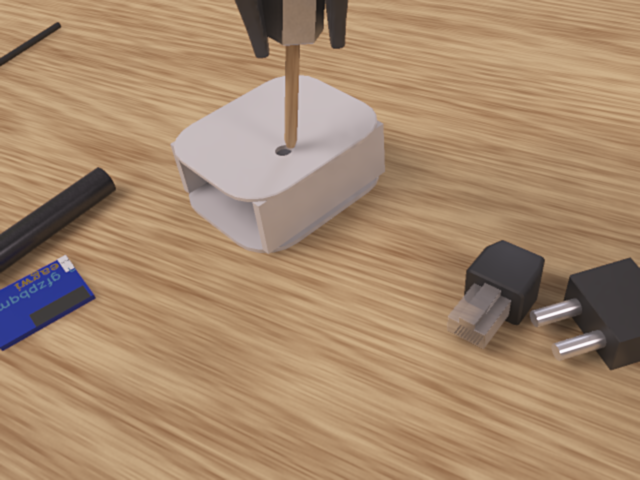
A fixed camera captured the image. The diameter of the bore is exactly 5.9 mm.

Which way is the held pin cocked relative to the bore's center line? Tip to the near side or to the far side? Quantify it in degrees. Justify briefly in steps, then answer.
If it were straight, the held pin would be seen about 53° from end-on
It's seen about 56° from end-on
Its back end leans 56 - 53 = 3° to the far side, so its tip points to the near side
So: 3° to the near side

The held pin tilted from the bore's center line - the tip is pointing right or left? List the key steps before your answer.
Tip at (290, 146)
30 mm back along its center line: (292, 63)
If it were straight, that would be at (278, 66)
The difference has a component of 14.5 px right
At about 3.3 px/mm, that's 14.5 / 3.3 = 4.4 mm
Its back end leans asin(4.4 / 30) = 8° that way, so its tip points left
So: Left

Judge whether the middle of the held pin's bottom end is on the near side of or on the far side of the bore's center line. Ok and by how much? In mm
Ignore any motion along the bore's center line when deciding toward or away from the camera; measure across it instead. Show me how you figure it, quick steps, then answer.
Tip at (290, 146), bore at (283, 150)
Gap along the axis ≈ 1.2 mm
Pushed straight in, it lands at (291, 149)
Its miss has a component of 0.3 px to the far side
Scale that way ≈ 1.81 px/mm
Offset = 0.3 / 1.81 = 0.2 mm
So: 0.2 mm to the far side
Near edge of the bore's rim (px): (284, 155)
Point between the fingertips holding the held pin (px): (297, 29)
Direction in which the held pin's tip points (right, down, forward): [-0.04, 0.74, 0.67]
